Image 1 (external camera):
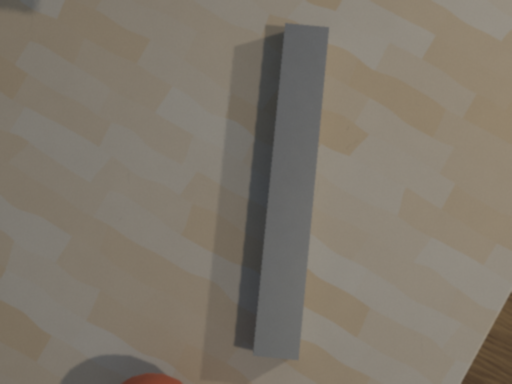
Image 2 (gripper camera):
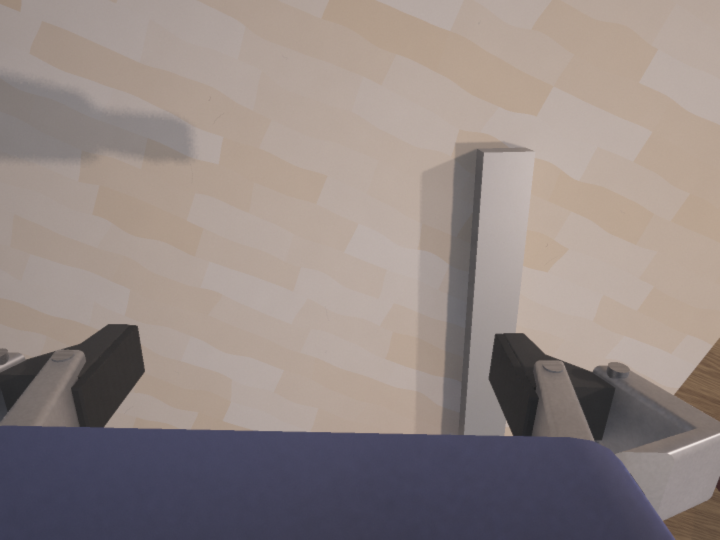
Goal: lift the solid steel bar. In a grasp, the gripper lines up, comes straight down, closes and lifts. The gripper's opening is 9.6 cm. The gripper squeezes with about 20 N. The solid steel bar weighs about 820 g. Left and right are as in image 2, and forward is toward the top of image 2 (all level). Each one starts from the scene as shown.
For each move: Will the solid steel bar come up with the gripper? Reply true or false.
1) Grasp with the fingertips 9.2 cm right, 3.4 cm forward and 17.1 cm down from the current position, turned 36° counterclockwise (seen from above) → false
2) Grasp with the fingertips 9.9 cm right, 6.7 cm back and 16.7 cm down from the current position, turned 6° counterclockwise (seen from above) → true
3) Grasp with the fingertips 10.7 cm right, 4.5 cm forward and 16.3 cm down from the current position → false
